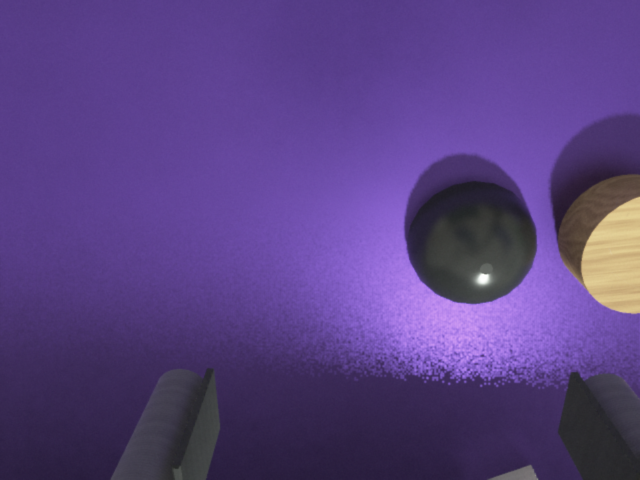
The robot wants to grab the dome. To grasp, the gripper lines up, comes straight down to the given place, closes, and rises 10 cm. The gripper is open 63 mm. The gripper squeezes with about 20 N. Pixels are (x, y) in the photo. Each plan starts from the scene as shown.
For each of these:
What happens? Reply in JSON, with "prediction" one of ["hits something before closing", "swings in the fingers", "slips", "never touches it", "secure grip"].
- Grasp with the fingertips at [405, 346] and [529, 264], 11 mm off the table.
{"prediction": "hits something before closing"}
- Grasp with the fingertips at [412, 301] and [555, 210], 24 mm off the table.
{"prediction": "slips"}
